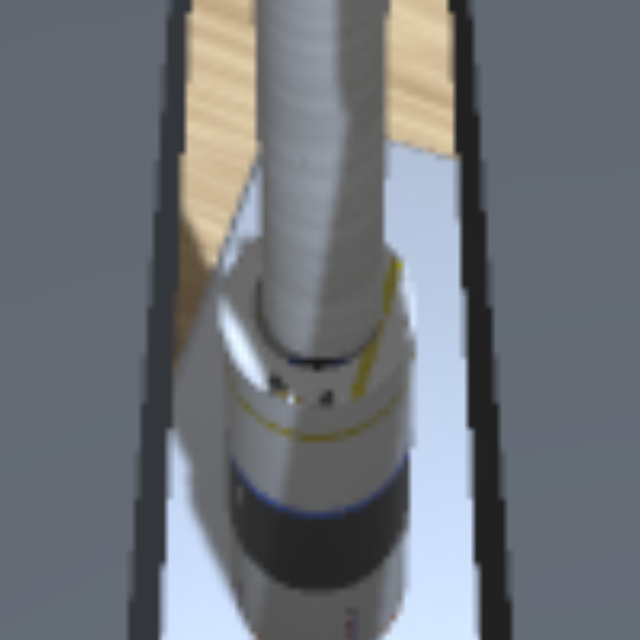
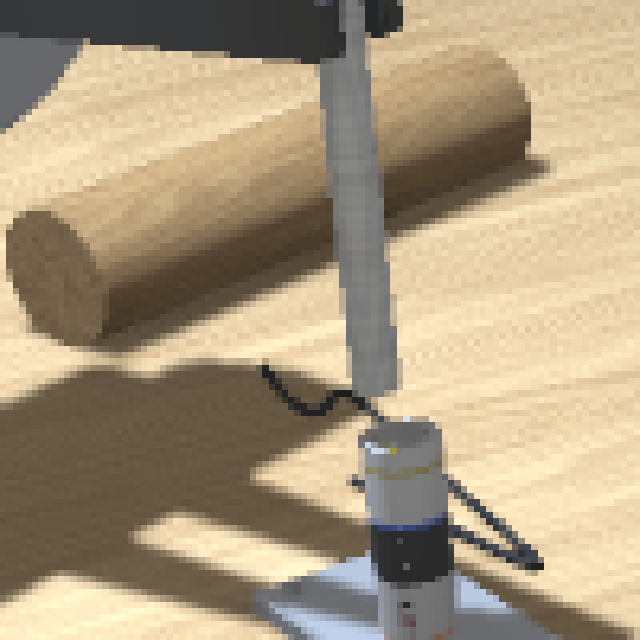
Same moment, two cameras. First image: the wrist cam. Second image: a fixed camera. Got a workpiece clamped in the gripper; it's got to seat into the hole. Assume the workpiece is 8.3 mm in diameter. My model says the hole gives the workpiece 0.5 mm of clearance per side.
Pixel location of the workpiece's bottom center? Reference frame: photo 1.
[322, 299]
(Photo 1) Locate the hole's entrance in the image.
[318, 304]
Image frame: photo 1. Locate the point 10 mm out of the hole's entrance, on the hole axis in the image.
[318, 223]
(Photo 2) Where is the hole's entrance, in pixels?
[400, 433]
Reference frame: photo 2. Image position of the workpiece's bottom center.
[376, 387]
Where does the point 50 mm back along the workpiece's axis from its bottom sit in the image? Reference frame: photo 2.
[347, 112]
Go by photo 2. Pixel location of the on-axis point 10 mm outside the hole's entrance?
[394, 380]
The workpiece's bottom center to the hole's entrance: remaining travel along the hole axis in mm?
7.8 mm
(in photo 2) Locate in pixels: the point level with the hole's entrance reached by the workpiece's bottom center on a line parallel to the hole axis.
[380, 428]
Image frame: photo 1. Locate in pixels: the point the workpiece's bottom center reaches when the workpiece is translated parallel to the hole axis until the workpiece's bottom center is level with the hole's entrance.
[322, 362]
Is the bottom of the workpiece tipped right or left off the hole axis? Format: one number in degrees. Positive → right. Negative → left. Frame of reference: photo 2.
0
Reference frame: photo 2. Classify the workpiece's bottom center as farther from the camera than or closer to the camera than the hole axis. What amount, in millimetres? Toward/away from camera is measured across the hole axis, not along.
Farther, 2.7 mm
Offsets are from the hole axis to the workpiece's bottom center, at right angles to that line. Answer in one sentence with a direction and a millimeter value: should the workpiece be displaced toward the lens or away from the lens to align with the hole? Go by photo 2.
It should be displaced 2.7 mm toward the lens.
